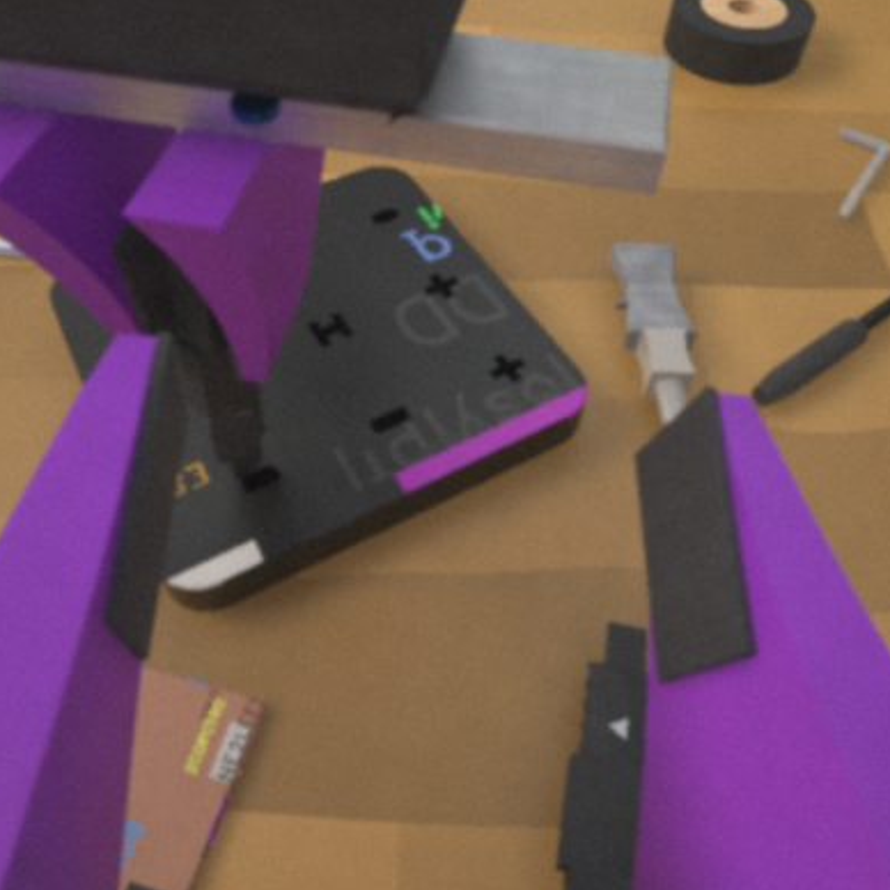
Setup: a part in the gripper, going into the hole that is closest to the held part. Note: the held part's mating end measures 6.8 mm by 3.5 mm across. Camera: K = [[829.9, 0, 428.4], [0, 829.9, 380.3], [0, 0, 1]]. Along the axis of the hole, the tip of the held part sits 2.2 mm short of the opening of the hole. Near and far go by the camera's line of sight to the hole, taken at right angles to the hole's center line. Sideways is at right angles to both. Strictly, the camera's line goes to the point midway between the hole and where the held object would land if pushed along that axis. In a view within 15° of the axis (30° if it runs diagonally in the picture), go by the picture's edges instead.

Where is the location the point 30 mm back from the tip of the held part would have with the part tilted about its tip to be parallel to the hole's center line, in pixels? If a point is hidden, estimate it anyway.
[214, 364]
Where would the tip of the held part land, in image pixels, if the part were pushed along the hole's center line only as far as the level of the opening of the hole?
[246, 472]
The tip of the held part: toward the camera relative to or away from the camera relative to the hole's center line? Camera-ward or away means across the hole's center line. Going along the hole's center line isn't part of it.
away
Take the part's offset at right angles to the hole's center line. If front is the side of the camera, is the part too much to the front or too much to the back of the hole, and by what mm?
Too much to the back, 2.1 mm.
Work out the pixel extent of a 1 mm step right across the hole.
5.4
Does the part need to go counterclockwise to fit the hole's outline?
No
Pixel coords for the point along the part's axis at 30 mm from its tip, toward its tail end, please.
[226, 360]
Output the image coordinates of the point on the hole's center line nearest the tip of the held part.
[258, 471]
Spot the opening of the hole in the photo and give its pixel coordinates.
[260, 477]
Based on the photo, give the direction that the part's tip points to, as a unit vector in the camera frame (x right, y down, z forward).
[-0.07, 0.65, 0.76]
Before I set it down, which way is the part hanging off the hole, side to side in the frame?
Left
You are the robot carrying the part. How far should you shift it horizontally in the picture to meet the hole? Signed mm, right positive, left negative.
+2.1 mm
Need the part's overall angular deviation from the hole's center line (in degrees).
4°
